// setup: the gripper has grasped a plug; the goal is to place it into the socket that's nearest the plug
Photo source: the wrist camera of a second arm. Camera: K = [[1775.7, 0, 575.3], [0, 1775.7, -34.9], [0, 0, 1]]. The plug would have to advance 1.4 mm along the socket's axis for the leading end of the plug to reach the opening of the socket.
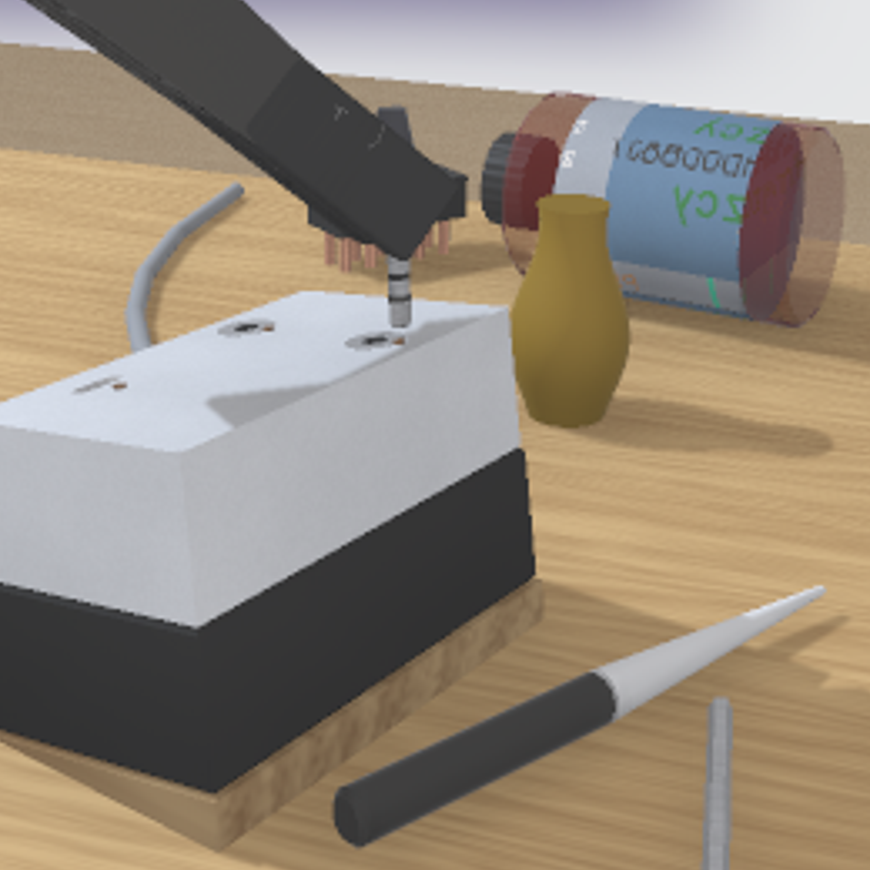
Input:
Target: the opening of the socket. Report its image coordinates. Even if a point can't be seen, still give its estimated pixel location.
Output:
(374, 340)
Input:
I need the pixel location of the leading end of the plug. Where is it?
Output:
(400, 326)
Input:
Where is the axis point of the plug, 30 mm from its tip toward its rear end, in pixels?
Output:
(393, 139)
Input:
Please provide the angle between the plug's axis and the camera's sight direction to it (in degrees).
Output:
77°
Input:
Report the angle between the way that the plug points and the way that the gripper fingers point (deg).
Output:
48°
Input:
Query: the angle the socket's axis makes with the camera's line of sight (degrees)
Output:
75°
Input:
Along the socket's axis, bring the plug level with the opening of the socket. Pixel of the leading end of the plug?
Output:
(401, 334)
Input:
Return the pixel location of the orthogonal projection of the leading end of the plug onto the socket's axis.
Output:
(374, 331)
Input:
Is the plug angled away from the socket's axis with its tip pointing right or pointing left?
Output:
left
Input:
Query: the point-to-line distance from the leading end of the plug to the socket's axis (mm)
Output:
4.6 mm
